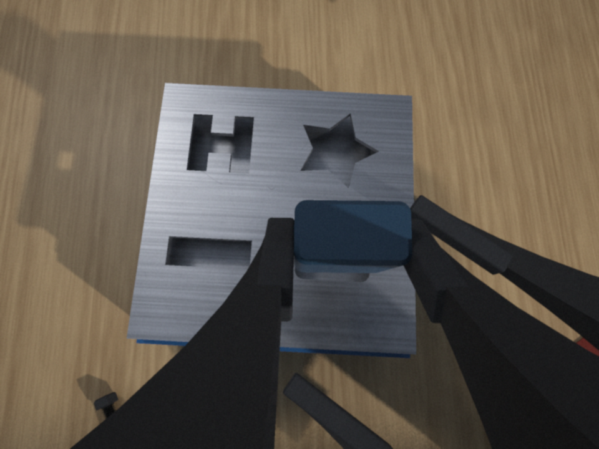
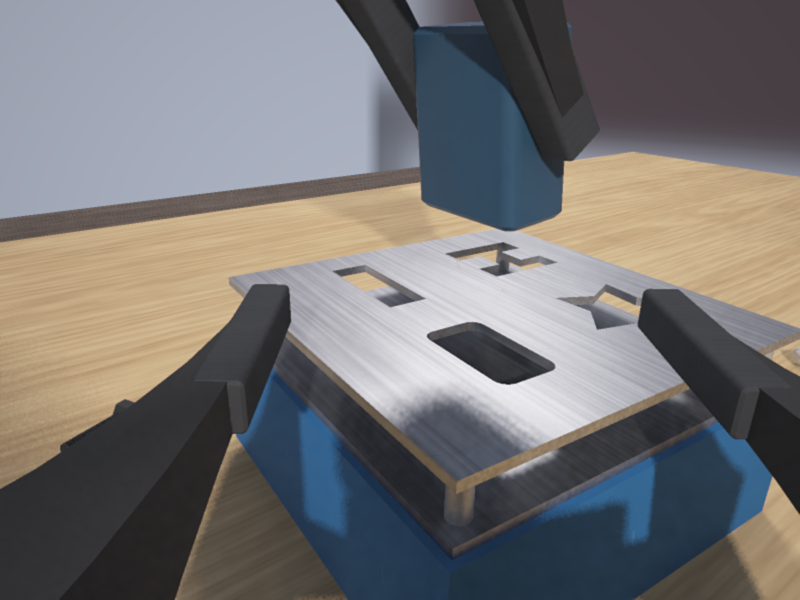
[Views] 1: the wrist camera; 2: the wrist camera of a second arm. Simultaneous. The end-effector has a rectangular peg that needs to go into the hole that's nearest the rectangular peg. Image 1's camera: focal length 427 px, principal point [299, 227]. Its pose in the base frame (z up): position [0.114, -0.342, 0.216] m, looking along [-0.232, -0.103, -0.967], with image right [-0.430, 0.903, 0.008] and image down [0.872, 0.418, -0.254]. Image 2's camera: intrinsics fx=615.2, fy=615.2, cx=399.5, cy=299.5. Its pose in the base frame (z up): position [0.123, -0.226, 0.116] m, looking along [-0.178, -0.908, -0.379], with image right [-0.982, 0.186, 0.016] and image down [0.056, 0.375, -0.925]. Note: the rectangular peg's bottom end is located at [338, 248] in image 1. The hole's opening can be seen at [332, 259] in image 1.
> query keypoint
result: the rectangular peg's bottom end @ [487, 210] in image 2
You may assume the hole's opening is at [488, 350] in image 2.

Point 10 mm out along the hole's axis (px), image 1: [334, 254]
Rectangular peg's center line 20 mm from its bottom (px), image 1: [346, 239]
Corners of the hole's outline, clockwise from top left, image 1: [296, 236], [370, 240], [369, 282], [294, 278]
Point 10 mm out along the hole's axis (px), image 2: [491, 308]
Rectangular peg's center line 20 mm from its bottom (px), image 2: [488, 106]
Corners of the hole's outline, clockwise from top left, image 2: [420, 334], [475, 319], [562, 367], [504, 388]
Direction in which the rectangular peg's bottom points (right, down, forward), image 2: [0.06, 0.90, 0.43]
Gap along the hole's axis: 31.6 mm
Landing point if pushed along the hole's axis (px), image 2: [477, 351]
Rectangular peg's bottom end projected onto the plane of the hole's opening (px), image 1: [330, 265]

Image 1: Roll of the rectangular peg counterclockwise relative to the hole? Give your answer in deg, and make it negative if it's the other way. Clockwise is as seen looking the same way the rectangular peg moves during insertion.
2

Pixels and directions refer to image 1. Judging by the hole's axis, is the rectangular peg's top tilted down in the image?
Yes

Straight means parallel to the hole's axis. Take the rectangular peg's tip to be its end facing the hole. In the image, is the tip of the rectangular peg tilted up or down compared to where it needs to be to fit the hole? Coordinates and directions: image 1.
up

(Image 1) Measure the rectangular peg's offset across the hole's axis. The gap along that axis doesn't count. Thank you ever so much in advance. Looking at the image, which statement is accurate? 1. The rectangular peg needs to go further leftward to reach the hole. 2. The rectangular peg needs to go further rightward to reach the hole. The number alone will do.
2

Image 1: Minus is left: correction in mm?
0.8 mm

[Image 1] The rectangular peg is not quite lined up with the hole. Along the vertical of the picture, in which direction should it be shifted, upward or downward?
Upward

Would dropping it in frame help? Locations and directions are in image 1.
No

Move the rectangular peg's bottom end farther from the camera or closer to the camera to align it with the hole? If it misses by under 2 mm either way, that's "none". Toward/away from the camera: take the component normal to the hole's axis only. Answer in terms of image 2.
none
